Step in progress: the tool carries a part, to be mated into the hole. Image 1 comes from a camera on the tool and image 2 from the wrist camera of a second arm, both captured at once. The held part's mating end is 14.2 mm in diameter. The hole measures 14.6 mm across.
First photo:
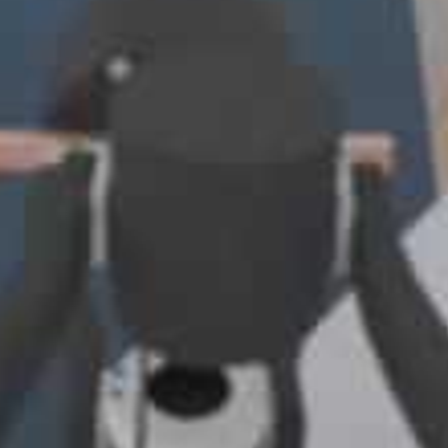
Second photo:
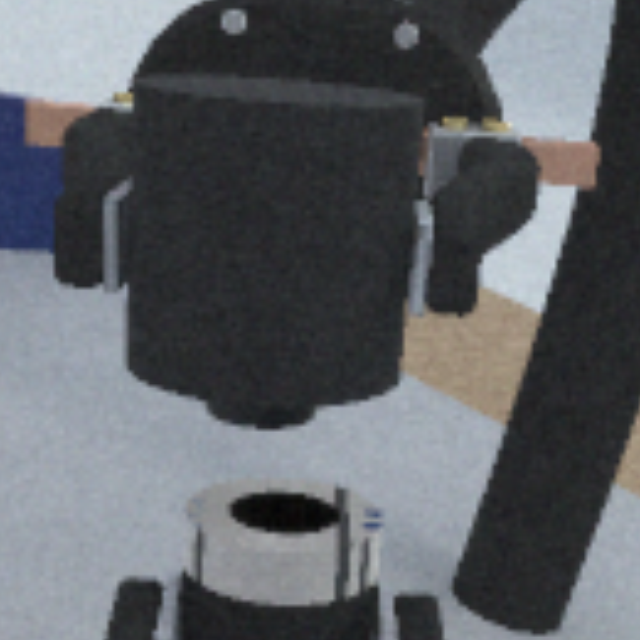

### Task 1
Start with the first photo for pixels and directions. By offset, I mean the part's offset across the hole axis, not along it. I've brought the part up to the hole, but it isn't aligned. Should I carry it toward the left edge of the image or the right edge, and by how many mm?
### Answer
The left edge, 3.8 mm

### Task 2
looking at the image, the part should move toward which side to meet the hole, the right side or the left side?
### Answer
the left side

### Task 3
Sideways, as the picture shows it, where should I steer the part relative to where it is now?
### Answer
Further left
